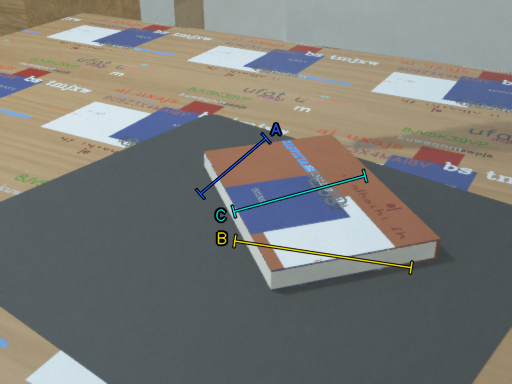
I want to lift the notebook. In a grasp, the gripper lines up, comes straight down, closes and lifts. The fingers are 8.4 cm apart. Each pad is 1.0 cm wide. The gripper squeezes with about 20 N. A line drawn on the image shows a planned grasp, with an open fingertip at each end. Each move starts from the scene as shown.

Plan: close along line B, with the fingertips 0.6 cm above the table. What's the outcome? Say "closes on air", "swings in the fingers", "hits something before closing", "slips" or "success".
slips

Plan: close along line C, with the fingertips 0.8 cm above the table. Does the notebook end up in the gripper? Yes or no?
No
